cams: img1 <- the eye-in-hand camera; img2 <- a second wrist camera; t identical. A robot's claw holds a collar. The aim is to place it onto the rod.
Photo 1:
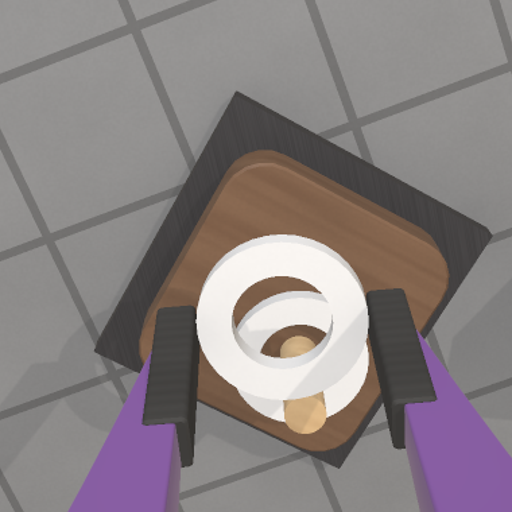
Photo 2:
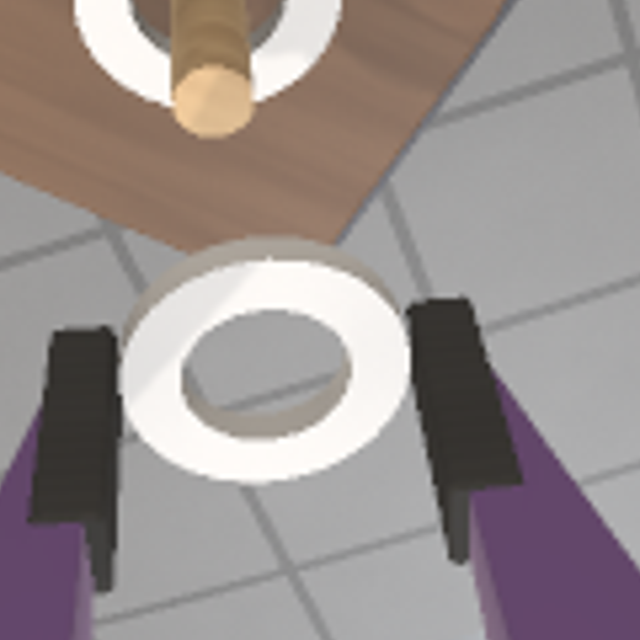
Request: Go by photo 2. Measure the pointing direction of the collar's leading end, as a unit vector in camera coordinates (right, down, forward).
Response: [-0.10, -0.55, 0.83]
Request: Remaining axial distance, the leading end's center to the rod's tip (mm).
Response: 9 mm
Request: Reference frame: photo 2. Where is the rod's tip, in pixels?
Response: (213, 102)
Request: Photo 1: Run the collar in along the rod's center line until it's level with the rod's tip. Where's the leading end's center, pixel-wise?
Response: (281, 294)
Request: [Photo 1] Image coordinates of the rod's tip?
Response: (305, 415)
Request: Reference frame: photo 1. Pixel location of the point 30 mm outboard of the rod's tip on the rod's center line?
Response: (315, 502)
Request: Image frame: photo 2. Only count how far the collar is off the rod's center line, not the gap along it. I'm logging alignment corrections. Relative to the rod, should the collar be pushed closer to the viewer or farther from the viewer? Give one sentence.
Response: It should be pushed closer to the viewer.
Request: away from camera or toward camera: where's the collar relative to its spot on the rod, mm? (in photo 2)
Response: away from camera, 27 mm
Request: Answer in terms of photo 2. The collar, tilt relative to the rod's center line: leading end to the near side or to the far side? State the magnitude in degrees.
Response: 0°
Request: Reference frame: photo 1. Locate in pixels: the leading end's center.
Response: (282, 313)
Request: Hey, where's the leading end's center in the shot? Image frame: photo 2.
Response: (262, 351)
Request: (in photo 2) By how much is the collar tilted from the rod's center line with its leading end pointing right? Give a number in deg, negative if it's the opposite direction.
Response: -3
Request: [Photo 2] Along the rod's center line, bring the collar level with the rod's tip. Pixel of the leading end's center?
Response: (258, 301)
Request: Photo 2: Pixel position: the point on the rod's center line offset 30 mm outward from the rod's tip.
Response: (222, 276)
